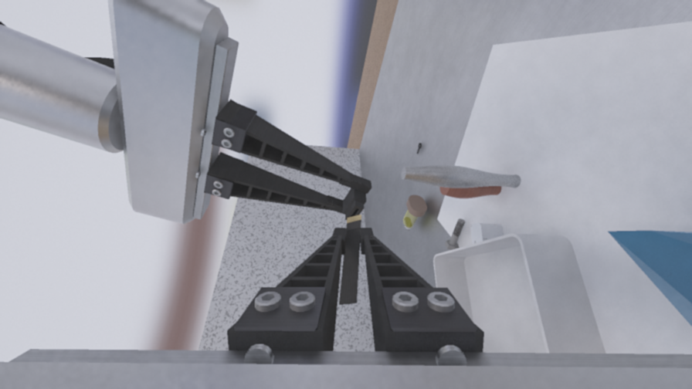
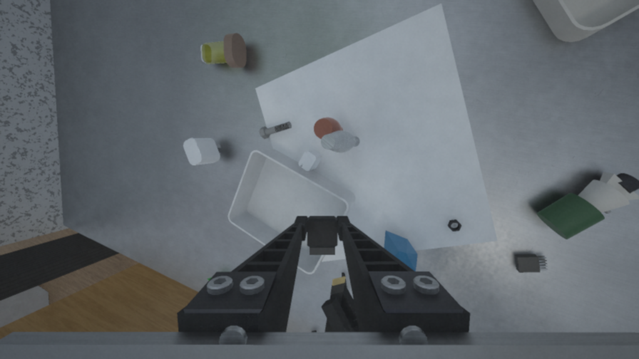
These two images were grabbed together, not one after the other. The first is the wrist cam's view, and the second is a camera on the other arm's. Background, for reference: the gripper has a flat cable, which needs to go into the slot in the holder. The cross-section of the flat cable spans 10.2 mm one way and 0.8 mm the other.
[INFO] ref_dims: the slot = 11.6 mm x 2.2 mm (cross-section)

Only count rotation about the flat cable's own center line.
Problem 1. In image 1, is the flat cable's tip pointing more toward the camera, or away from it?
away
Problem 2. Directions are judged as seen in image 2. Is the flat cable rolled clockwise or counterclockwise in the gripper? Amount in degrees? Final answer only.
clockwise, 27°
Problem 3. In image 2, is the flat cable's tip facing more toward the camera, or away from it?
toward
